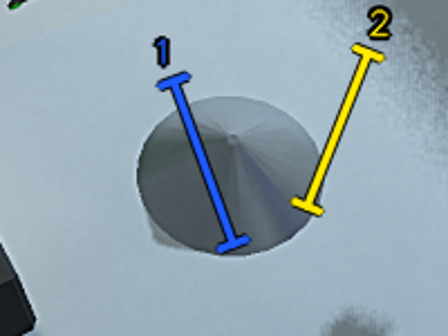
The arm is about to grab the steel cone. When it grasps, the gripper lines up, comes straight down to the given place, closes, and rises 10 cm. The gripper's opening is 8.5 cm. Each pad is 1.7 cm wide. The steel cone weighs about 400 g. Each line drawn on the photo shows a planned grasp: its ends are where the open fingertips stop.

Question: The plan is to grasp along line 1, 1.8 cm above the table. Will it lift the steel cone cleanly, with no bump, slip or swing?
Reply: No
